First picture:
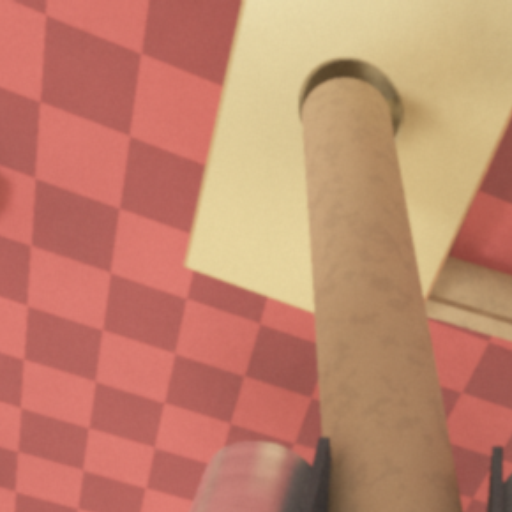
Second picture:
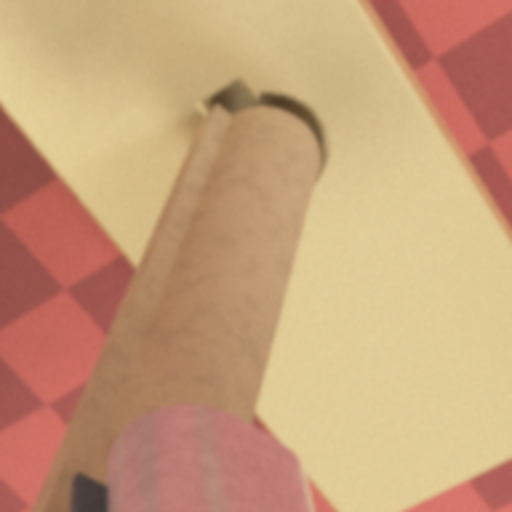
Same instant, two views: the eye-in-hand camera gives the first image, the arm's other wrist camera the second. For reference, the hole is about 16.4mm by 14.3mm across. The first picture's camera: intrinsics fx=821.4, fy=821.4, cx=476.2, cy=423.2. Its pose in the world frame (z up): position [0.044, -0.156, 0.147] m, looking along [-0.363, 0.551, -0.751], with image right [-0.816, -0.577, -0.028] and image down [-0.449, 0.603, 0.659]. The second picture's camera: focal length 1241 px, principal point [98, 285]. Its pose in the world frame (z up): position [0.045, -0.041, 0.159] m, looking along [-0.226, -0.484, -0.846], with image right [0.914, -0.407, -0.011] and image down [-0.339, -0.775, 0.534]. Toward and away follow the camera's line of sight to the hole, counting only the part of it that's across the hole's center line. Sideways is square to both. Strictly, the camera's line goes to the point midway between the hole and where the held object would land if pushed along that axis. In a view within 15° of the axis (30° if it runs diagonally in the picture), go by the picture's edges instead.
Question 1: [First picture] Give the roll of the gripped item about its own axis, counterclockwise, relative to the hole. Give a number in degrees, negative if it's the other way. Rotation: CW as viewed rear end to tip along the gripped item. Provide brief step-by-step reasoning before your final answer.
Across its tip, its midline runs from [302, 120] to [389, 117]
Matched to the hole, that would run from [303, 106] to [387, 131]
So it's rolled about 20° counterclockwise
So: 20
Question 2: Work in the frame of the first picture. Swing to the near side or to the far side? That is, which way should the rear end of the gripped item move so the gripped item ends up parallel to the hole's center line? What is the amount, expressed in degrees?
5° to the near side
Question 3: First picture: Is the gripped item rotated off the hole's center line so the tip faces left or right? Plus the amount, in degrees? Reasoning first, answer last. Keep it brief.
Tip at [346, 119]
50 mm back along its center line: [378, 378]
If it were straight, that would be at [271, 314]
The difference has a component of 126.3 px right
At about 9.96 px/mm, that's 126.3 / 9.96 = 12.7 mm
Its rear end leans asin(12.7 / 50) = 15° that way, so its tip points left
So: 15° left
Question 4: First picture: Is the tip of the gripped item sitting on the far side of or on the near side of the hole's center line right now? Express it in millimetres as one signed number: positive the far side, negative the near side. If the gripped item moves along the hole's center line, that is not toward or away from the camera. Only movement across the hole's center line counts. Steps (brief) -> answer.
The first picture: tip at [346, 119], hole at [351, 112]
The second picture: tip at [265, 155], hole at [263, 152]
Let g be the gap along the axis, d the offset away from the first picture's camera, and s the offset to the right in the first picture
s ≈ -0.3 mm
In the first picture it looks 1.1 mm out along the axis: 0.39 g + 0.92 d = 1.1
In the second picture it looks 0.4 mm out along the axis: 0.45 g - 0.85 d + 0.27 s = 0.4
Solving: g = 1.8 mm, d = 0.4 mm
So: 0.4
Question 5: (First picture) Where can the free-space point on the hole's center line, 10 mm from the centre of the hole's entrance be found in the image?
[340, 140]
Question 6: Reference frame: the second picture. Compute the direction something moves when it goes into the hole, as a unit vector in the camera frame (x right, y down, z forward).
[0.01, -0.53, 0.85]
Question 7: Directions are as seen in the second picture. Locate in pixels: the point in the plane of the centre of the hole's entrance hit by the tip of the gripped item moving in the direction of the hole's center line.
[263, 148]
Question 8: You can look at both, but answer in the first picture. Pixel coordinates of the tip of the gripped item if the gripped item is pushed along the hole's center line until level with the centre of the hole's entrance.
[348, 114]
